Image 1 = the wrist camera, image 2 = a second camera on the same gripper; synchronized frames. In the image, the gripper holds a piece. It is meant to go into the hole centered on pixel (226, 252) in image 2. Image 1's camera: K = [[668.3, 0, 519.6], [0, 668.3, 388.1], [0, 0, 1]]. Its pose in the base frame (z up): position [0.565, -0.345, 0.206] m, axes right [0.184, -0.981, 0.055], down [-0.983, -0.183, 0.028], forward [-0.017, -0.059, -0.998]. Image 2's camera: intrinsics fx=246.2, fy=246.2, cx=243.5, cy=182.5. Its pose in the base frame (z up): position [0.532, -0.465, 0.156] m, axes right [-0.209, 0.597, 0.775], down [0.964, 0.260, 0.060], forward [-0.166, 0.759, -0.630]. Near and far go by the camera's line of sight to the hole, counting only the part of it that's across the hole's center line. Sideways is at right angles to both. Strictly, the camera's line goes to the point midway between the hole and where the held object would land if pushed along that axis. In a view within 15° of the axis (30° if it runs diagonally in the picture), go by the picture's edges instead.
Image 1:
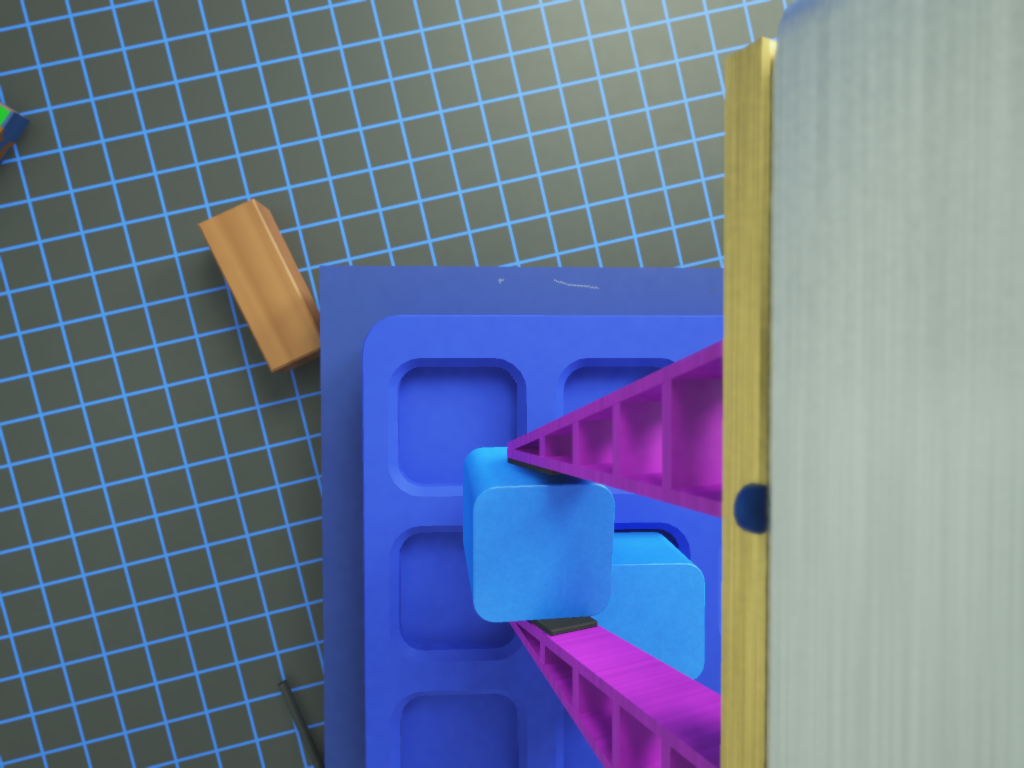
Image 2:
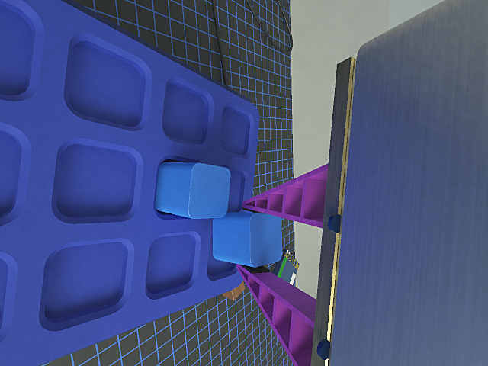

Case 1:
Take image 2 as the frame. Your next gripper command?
Swing the piece's tail end 6 degrees down in the image and 7 degrees away from the camera, pivoting on its leading end. Move the piece 10.3 mm down in the image and 17.7 mm away from the camera. Then push it straight in.

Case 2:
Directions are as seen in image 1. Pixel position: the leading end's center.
(521, 502)

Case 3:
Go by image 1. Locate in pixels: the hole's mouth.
(457, 427)

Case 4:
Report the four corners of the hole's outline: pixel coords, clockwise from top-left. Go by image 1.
(396, 366), (518, 366), (518, 486), (397, 488)

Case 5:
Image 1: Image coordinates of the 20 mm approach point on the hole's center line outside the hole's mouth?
(453, 435)

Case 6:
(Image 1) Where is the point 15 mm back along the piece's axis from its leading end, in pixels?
(533, 528)

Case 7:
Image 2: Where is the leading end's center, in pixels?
(229, 234)

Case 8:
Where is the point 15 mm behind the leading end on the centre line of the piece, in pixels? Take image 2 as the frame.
(249, 236)

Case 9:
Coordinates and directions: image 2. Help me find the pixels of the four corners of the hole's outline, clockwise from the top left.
(213, 232), (242, 229), (238, 270), (208, 279)

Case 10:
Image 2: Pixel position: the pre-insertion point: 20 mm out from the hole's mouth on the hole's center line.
(251, 260)

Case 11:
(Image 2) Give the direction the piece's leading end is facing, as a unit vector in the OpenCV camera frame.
[-0.72, 0.08, 0.69]

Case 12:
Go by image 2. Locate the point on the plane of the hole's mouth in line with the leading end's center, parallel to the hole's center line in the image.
(213, 230)

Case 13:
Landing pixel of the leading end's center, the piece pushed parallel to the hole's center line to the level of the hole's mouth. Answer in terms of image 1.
(518, 491)

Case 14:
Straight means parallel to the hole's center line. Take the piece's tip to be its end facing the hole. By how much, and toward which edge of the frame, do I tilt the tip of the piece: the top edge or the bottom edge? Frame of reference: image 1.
8° toward the bottom edge
